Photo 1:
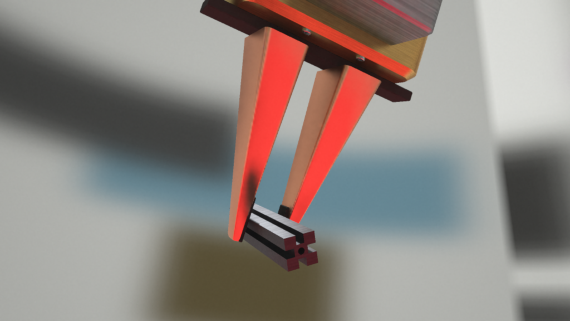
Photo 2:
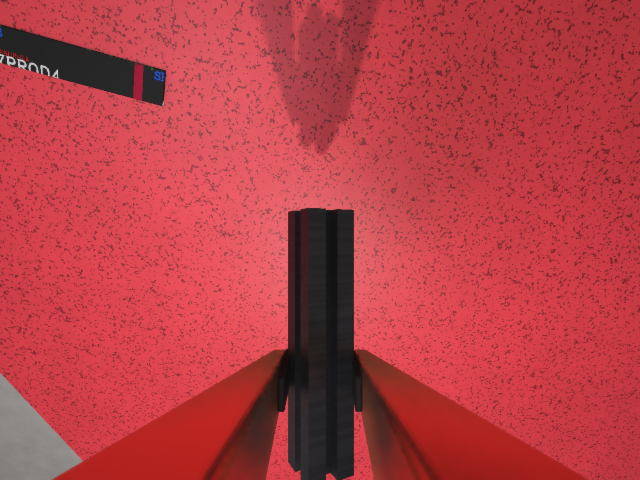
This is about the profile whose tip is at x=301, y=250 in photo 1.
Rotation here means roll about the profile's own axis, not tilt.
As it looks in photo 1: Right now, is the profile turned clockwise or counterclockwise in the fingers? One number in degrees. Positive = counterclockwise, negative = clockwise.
27

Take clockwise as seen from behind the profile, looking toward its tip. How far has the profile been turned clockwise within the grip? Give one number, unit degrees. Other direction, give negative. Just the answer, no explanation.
27

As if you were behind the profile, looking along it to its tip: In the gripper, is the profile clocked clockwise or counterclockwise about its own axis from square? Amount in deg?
Clockwise, 27°

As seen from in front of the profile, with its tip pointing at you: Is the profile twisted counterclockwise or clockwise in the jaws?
Counterclockwise
